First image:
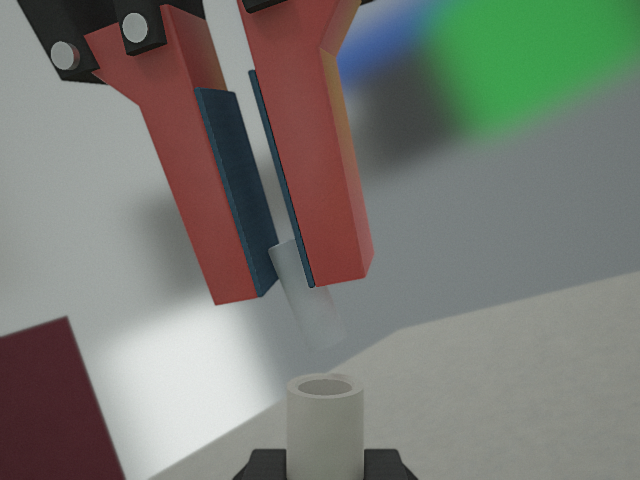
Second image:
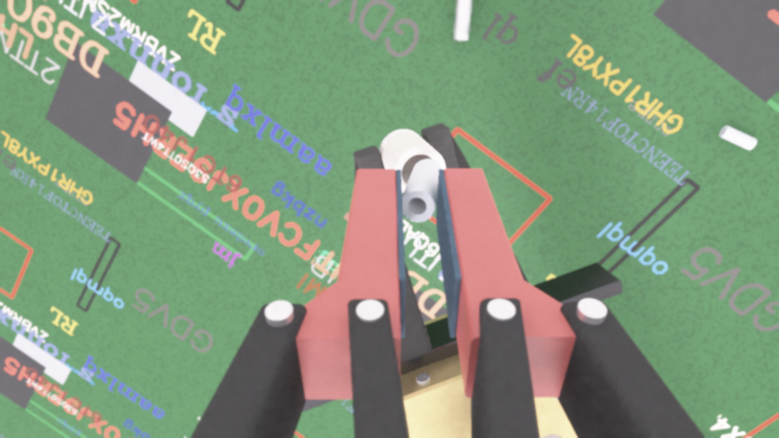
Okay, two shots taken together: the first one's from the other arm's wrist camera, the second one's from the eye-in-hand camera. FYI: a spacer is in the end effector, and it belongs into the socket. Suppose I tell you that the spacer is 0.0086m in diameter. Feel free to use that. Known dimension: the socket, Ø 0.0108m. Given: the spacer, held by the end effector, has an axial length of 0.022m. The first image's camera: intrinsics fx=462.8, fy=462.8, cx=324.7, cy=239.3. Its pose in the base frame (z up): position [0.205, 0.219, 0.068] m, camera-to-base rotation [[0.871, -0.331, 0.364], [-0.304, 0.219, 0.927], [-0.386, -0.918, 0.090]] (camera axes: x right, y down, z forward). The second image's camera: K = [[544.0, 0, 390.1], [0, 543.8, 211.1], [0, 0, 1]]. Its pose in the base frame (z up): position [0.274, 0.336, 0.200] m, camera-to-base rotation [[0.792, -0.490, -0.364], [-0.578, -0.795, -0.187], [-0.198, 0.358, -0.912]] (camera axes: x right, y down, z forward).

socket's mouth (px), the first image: [325, 384]
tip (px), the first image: [328, 343]
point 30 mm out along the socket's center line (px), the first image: [325, 234]
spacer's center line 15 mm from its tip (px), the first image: [300, 275]
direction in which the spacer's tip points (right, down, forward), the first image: [0.38, 0.92, -0.03]
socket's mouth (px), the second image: [420, 172]
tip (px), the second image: [427, 173]
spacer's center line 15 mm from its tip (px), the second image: [421, 194]
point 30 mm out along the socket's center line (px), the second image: [452, 209]
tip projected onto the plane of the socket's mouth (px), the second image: [420, 165]
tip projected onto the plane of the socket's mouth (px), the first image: [328, 381]
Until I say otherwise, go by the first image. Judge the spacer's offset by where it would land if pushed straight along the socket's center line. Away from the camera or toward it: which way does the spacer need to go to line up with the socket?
toward
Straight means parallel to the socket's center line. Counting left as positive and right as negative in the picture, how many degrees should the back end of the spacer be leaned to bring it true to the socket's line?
-22°
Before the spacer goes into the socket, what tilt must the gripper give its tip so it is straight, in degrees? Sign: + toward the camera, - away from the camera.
-3°
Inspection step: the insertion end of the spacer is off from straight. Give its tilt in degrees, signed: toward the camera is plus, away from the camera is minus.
3°
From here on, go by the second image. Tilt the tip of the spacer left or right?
Left
